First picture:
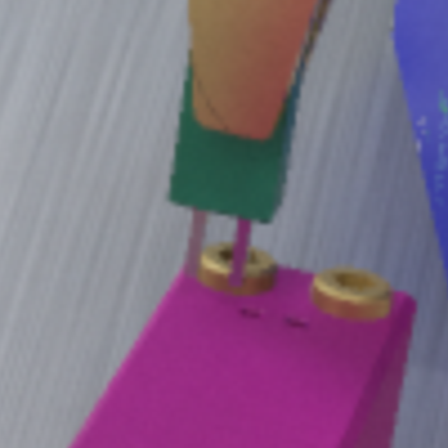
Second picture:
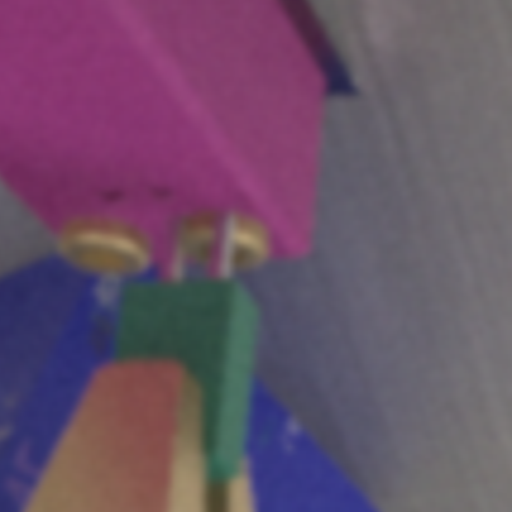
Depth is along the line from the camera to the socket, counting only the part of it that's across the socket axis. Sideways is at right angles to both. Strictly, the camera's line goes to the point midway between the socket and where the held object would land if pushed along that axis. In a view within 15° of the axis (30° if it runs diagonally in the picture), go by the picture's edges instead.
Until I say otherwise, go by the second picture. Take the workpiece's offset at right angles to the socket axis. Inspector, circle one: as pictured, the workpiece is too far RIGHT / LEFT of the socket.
Right

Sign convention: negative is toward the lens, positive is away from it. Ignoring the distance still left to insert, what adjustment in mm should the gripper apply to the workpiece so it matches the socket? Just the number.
2.2
